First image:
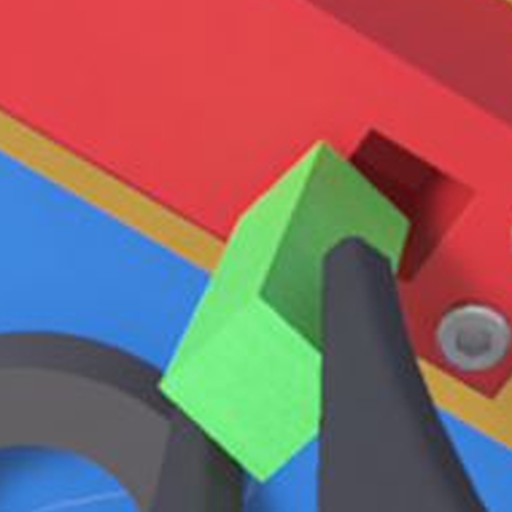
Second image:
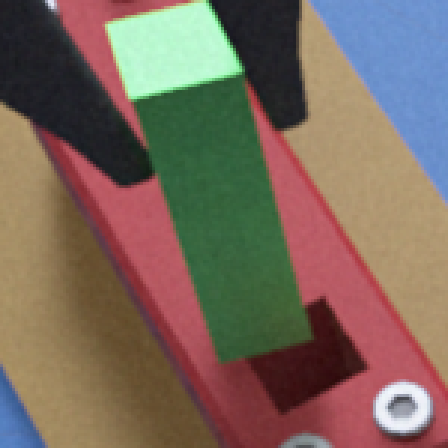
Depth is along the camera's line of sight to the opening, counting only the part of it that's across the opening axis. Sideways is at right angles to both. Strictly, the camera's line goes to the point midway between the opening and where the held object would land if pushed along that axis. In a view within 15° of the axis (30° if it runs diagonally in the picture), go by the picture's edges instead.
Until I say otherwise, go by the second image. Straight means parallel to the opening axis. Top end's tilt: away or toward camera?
away
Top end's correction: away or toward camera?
toward
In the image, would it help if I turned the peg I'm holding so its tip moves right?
Yes
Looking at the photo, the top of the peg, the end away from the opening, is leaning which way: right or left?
right
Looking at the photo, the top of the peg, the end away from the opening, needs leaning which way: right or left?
left
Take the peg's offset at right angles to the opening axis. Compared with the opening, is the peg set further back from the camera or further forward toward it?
Further back
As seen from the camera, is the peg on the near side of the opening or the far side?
far
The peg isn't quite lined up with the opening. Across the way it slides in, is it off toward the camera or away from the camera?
away
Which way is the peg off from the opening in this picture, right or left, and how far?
Left, 3.1 mm
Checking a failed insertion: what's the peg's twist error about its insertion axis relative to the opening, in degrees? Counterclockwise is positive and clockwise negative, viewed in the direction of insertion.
-11°
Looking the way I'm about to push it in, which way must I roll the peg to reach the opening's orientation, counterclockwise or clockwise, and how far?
Counterclockwise, 11°.
